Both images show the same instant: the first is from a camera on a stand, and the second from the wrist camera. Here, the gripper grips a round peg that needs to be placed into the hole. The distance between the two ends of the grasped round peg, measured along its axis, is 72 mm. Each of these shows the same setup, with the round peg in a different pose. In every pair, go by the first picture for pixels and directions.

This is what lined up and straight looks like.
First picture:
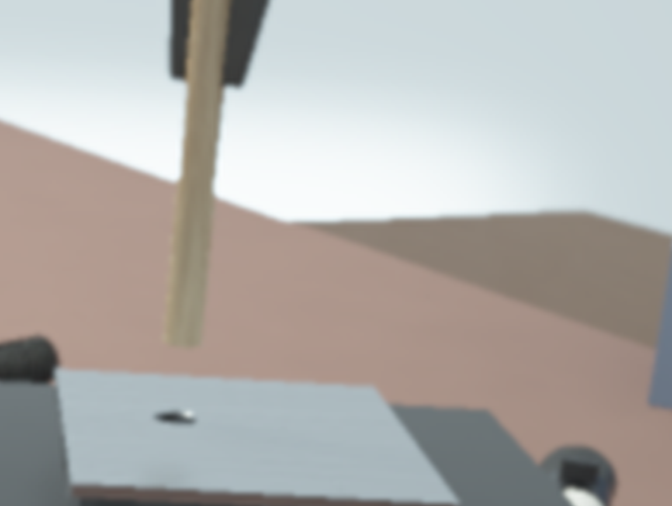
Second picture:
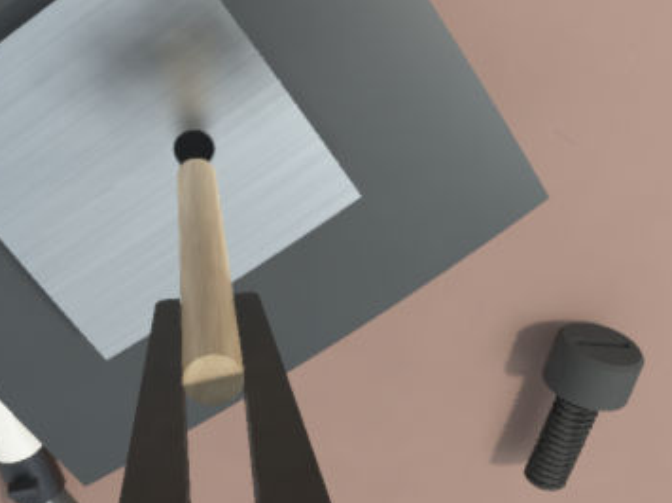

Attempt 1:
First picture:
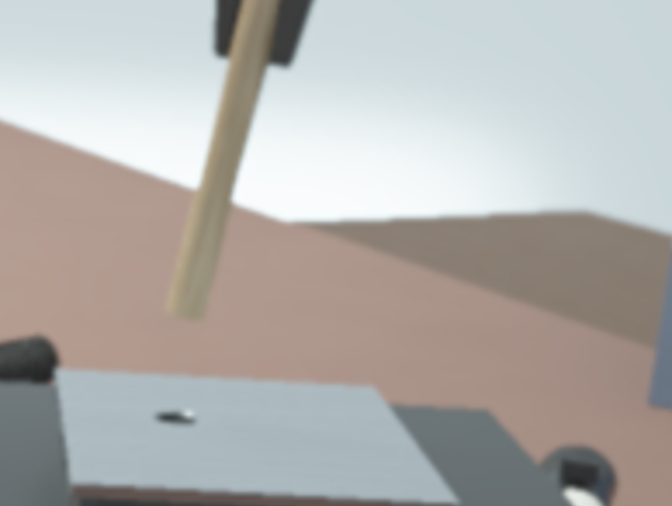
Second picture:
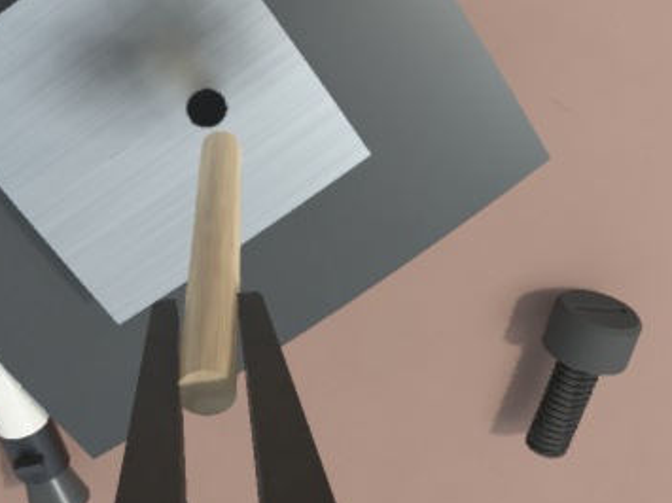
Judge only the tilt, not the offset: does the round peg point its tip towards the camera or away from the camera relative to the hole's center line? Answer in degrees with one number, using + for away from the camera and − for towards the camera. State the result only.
-2.9
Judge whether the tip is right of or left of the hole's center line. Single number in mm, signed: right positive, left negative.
-0.1
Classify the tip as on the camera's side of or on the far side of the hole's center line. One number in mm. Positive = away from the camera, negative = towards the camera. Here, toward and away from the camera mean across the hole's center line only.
2.2

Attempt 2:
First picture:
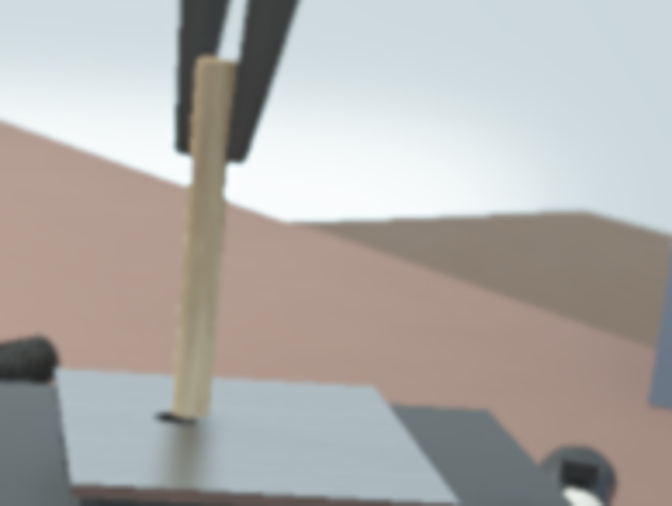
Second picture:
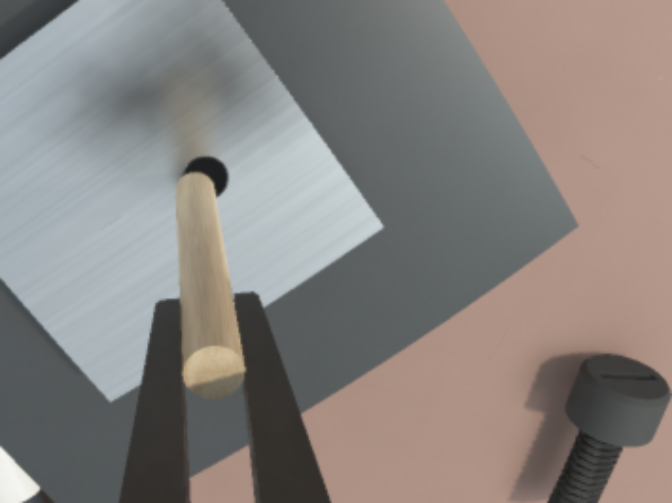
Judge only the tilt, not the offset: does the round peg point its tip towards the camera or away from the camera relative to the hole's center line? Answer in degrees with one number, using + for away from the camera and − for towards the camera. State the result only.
1.4
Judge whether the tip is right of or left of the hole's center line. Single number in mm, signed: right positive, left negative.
2.9
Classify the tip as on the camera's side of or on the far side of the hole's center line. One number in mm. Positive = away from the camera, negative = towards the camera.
1.0
